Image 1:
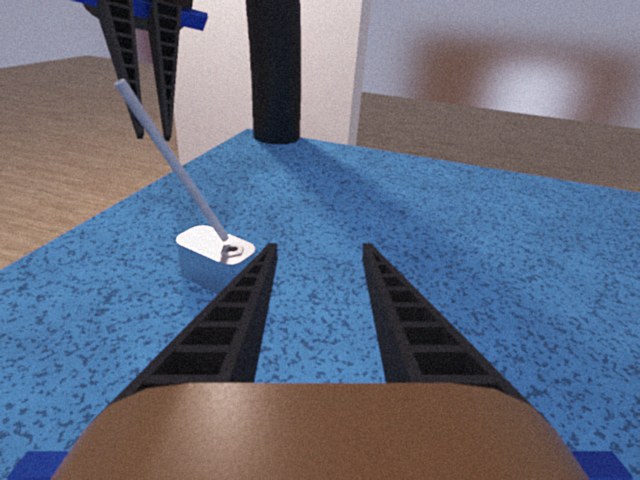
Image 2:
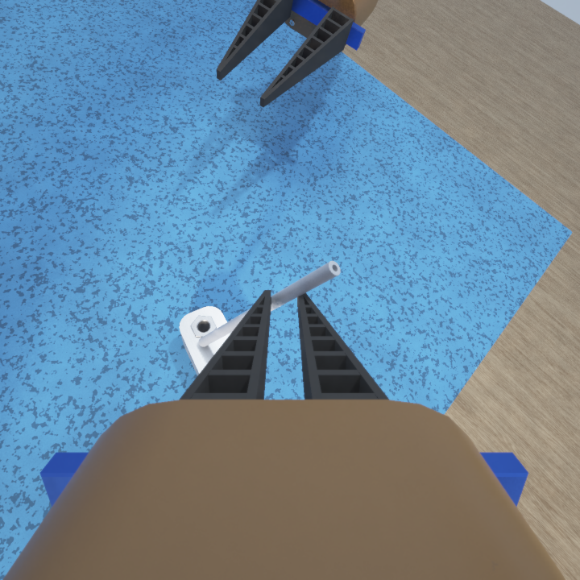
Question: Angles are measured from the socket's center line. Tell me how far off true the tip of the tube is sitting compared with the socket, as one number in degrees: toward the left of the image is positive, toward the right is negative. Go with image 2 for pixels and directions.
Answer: 25°
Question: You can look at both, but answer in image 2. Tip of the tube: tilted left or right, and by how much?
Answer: Left by 25°
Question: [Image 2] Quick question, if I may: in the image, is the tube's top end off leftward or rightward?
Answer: It is off 25° rightward.
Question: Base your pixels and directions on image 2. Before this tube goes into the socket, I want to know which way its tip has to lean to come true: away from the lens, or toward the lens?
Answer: Toward the lens
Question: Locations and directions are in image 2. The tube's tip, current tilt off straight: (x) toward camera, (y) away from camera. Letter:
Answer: y
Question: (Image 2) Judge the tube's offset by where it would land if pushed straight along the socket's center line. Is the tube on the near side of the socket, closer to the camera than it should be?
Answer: Yes
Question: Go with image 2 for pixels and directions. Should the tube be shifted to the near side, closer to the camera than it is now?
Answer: No
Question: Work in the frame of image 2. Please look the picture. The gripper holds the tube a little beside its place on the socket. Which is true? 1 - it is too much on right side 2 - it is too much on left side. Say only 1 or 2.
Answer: 2
